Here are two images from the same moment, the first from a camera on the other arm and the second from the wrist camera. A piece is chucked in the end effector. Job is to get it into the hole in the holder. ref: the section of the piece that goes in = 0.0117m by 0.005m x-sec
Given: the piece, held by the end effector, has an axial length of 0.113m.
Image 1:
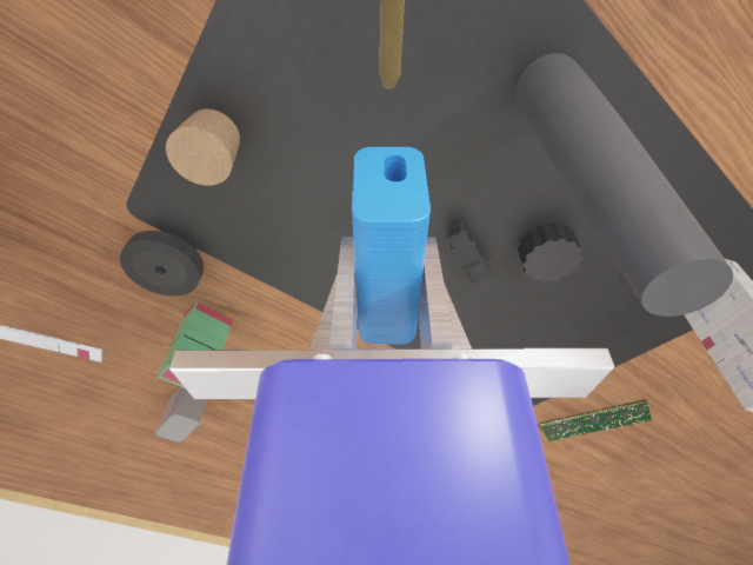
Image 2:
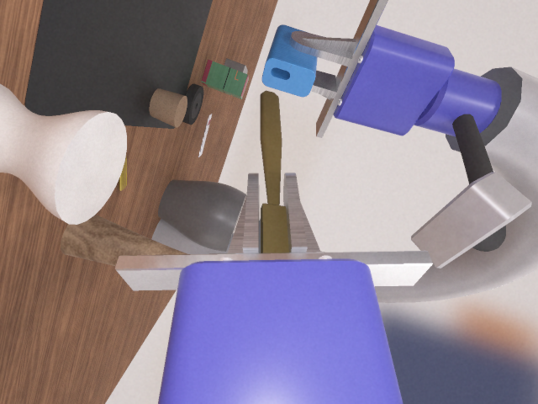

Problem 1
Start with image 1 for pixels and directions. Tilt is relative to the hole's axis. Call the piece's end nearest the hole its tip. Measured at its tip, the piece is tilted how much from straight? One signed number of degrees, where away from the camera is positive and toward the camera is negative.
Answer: +9.9°

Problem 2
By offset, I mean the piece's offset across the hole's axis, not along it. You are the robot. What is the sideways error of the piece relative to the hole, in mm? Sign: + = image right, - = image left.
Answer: -2.2 mm

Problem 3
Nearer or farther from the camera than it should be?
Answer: farther

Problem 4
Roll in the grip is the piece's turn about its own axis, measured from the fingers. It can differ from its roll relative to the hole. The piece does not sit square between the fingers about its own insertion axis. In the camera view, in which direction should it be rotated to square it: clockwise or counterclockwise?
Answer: Counterclockwise

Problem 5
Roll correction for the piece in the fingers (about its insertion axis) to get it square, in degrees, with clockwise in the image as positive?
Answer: -14.6°

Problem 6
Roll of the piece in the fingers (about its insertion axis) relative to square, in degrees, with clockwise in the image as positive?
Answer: 14.6°
